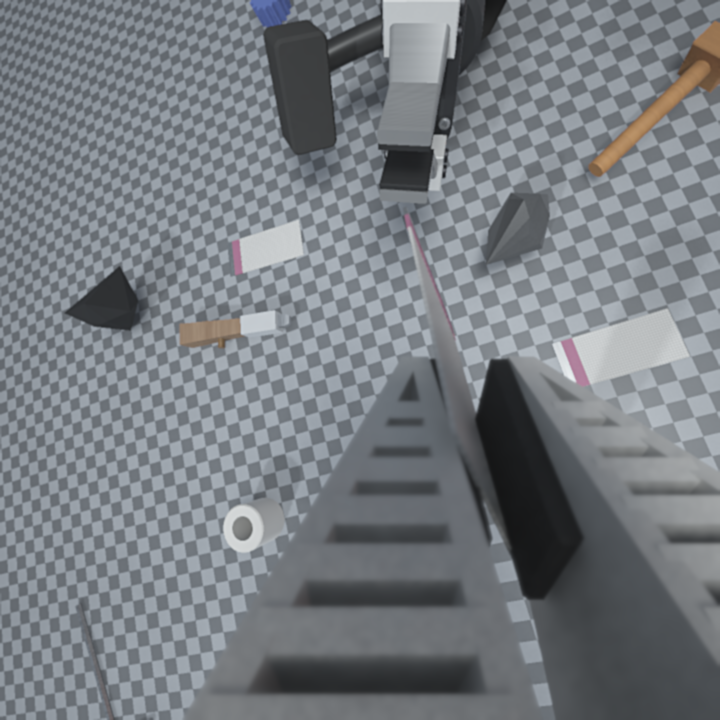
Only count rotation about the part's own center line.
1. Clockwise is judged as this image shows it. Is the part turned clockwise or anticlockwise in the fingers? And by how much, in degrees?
25° anticlockwise
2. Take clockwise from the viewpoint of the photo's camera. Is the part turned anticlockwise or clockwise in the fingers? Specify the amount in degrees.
25° anticlockwise
